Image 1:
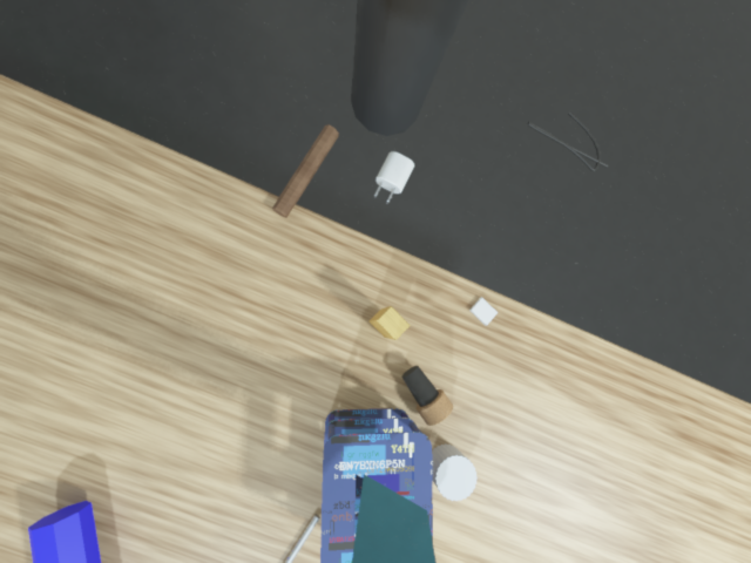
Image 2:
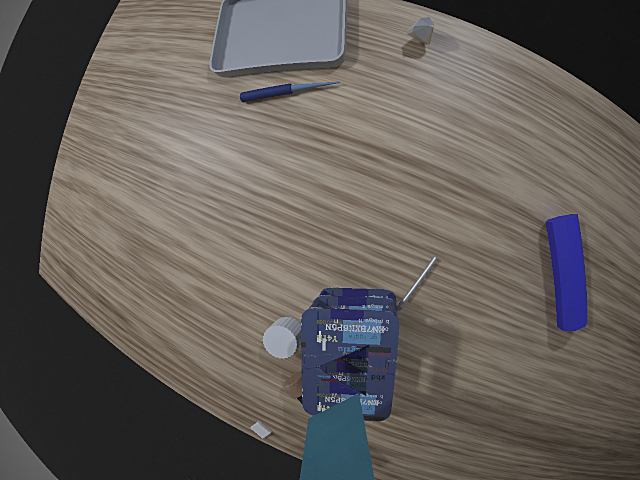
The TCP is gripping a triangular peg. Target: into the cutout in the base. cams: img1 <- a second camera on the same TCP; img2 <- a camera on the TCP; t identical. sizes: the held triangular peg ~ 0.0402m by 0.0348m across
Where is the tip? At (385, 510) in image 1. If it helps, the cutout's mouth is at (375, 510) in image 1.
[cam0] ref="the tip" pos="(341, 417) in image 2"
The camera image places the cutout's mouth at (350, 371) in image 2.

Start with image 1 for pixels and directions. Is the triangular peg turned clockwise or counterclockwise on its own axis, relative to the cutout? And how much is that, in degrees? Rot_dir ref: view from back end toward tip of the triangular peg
Counterclockwise, 2°
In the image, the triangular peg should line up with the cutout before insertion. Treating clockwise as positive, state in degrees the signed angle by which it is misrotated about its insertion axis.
-2°
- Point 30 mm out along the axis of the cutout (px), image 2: (345, 390)
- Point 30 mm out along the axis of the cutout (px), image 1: (382, 538)
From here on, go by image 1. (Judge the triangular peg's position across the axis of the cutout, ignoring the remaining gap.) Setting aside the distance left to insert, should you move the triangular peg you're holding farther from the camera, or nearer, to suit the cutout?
Farther
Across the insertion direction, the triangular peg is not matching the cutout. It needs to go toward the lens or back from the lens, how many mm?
Back from the lens, 18 mm.
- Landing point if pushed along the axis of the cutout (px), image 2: (348, 390)
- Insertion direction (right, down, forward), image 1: [-0.13, 0.13, 0.98]
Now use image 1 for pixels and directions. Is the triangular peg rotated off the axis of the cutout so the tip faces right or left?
Right
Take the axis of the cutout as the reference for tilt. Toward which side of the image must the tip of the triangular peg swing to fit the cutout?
Left
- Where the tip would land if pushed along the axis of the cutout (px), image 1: (376, 480)
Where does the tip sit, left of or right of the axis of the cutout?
Right
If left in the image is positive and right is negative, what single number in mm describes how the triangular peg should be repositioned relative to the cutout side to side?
+6 mm
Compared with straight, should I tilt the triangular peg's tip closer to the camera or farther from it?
Farther from the camera.
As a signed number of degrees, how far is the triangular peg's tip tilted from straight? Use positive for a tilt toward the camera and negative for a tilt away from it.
+3°
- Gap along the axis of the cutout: 38 mm
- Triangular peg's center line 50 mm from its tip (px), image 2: (344, 461)
